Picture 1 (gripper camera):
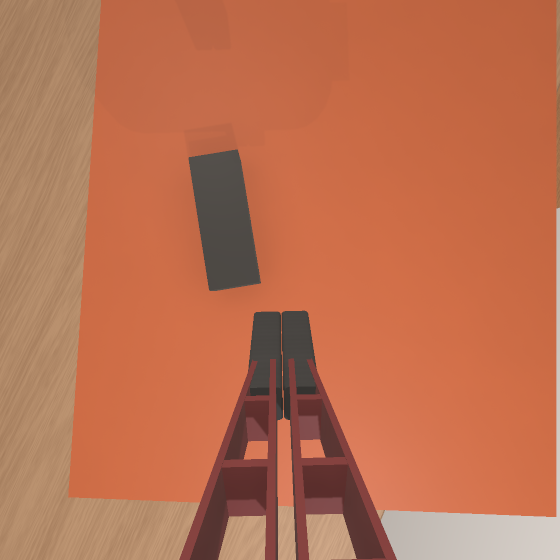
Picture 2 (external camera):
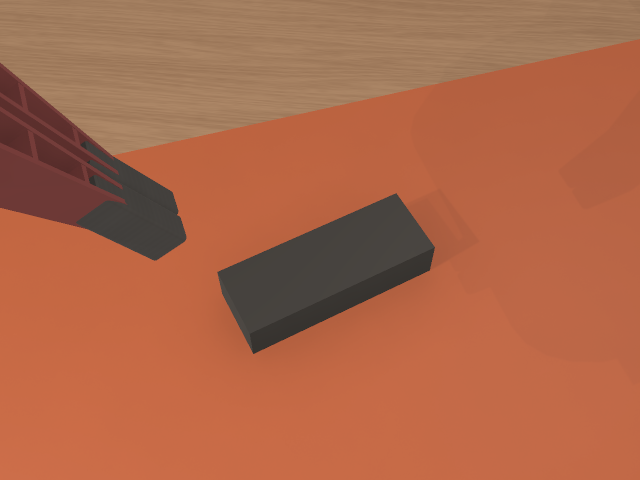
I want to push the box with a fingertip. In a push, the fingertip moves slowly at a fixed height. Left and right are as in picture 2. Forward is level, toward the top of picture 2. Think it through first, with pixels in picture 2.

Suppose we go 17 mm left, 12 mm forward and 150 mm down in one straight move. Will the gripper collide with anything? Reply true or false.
Path of the gripper's tip: [163, 225] to [185, 379]
Height above the table: 141 mm to -9 mm
After 140 mm, a finger hits the table at [178, 393].
Answer: true
